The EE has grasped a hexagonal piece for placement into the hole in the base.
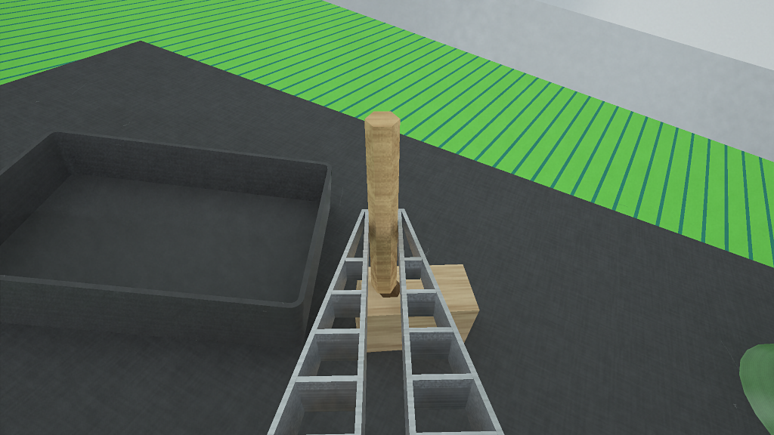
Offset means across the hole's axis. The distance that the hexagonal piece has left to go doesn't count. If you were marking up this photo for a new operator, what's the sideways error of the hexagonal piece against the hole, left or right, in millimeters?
Left, 2.4 mm
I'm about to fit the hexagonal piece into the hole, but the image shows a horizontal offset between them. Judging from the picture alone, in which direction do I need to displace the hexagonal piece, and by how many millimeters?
Right, 2.4 mm.
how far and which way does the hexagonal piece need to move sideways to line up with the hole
2.4 mm right
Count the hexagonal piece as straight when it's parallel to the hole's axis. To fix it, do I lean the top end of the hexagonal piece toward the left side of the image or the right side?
Right side
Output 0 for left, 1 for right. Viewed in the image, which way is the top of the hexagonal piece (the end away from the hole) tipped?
0
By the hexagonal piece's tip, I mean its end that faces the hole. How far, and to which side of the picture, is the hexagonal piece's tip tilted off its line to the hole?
7.4° to the right
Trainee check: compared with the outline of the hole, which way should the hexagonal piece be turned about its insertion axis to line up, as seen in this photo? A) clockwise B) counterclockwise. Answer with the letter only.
B
